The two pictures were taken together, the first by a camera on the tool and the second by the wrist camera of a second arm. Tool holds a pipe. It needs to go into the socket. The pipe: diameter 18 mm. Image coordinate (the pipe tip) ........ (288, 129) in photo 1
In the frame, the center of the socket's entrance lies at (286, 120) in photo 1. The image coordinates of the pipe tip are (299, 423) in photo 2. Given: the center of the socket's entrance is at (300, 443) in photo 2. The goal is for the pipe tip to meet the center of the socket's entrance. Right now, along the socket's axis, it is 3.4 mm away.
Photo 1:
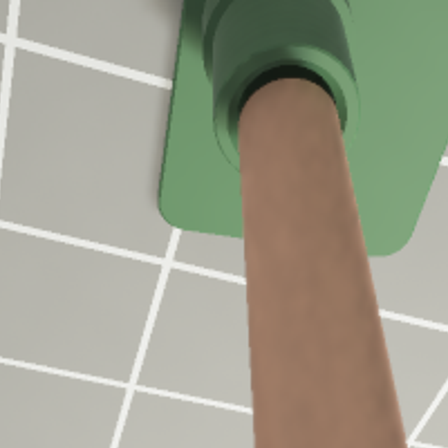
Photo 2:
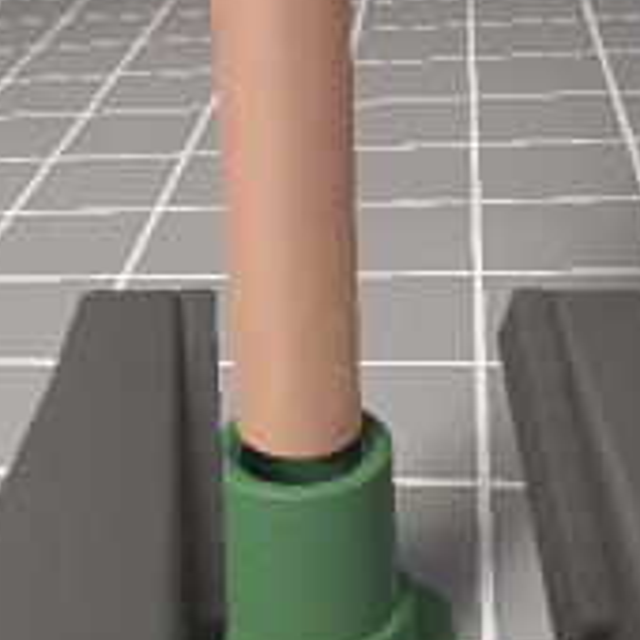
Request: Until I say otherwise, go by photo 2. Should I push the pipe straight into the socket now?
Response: Yes. It's lined up and straight, so guide it straight in.
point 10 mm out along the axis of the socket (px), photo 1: (290, 148)
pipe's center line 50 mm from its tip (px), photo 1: (309, 295)
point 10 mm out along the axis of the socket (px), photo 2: (295, 384)
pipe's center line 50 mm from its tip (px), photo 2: (285, 99)
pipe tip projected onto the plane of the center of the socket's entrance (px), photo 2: (300, 443)
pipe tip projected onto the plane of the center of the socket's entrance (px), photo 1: (287, 119)
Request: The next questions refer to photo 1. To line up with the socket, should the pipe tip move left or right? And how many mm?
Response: left, 0.1 mm
